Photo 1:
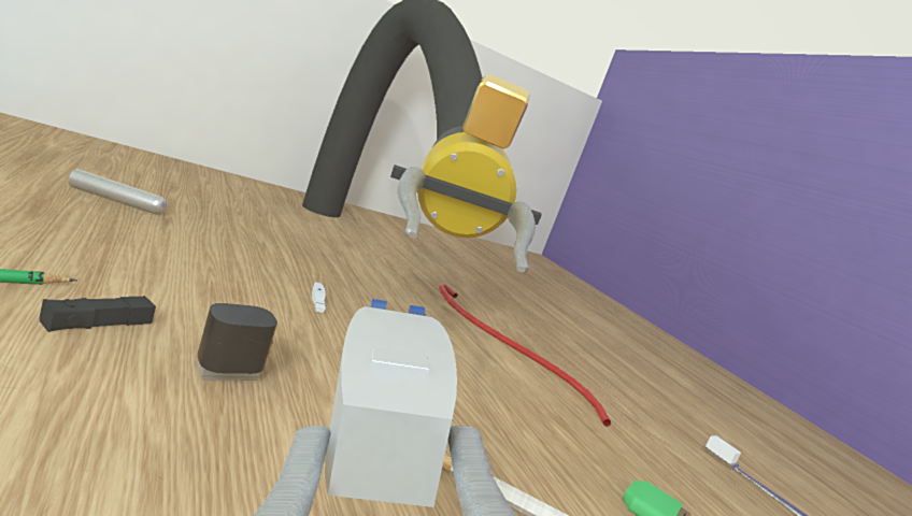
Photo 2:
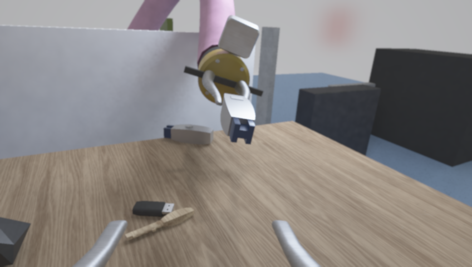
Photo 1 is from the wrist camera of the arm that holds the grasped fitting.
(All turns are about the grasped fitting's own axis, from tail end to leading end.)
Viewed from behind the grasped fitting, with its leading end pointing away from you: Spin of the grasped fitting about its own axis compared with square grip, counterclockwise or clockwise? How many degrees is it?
8.1 degrees clockwise

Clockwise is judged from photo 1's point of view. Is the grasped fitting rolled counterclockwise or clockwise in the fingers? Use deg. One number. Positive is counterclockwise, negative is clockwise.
-8.1

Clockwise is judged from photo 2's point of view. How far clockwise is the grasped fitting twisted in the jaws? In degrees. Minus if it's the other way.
-8.1

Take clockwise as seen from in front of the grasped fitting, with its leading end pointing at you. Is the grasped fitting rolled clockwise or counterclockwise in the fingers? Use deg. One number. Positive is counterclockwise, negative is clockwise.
+8.1
